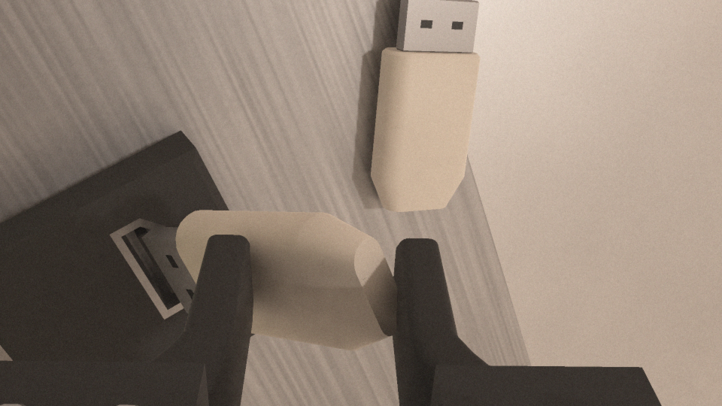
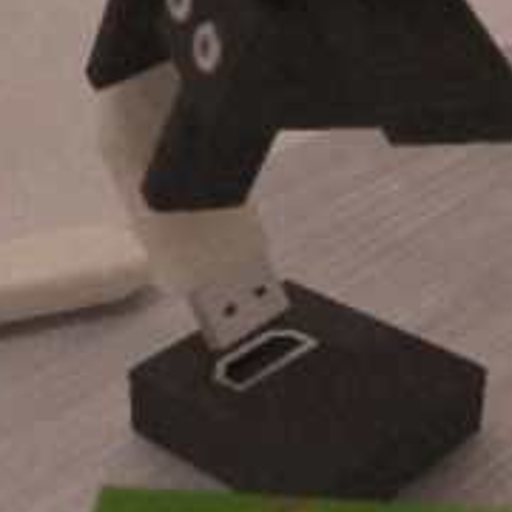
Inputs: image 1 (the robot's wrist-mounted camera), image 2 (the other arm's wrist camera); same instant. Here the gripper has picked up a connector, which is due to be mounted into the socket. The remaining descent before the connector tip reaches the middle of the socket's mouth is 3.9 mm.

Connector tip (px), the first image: (174, 266)
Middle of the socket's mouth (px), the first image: (160, 266)
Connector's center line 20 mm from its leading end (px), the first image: (270, 276)
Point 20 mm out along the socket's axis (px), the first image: (188, 329)
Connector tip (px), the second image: (247, 330)
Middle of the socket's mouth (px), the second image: (261, 356)
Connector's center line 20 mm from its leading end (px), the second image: (188, 199)
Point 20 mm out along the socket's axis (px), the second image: (261, 231)
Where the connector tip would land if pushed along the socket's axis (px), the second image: (247, 354)
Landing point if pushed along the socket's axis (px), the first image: (169, 256)

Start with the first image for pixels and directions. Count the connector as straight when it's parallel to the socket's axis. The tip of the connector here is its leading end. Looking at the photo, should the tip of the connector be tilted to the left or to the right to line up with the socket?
To the right.

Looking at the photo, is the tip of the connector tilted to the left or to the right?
To the left.

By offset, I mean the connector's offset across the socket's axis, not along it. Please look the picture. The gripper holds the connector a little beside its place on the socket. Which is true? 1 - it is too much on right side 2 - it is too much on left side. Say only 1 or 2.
1

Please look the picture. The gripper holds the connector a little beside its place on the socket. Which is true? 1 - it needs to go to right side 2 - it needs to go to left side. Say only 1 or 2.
2

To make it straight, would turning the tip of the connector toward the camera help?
Yes

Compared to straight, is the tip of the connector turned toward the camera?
No

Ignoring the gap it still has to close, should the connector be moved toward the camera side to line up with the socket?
No

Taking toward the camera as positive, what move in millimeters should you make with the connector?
-0.9 mm

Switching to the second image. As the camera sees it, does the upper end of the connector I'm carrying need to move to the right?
Yes

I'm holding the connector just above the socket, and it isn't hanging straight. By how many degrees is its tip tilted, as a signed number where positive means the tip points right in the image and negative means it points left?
24°

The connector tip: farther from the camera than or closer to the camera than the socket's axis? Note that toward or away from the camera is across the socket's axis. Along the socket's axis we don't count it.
Farther

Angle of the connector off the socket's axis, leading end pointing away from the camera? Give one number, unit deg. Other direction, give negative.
-20

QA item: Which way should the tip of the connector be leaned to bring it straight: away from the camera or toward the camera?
The tip should be leaned 20° away from the camera.
